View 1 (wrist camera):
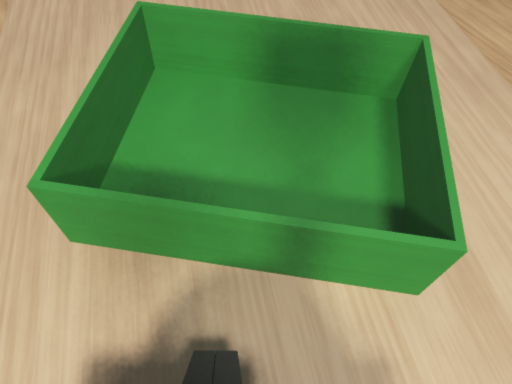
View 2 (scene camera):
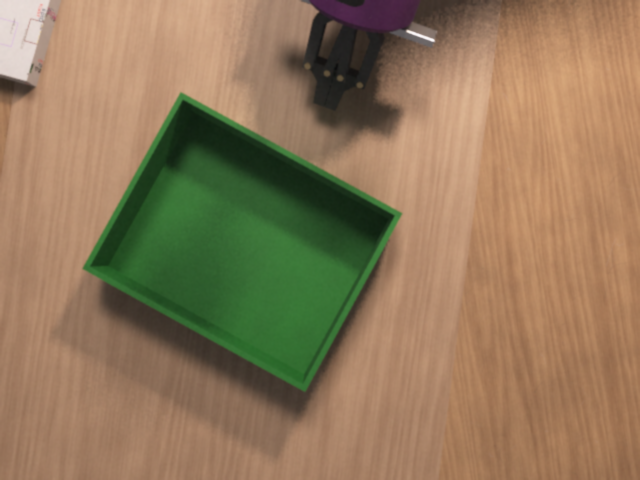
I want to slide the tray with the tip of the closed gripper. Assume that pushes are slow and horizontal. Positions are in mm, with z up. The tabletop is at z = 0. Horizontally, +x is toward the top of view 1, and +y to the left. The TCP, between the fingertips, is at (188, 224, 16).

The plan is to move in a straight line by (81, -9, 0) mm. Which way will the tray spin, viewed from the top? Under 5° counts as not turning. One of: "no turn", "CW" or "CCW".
no turn

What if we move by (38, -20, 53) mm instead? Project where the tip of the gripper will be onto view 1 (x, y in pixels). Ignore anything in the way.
(272, 215)

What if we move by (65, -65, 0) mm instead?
(352, 225)

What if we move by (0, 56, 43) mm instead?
(26, 334)

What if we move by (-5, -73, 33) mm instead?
(430, 361)
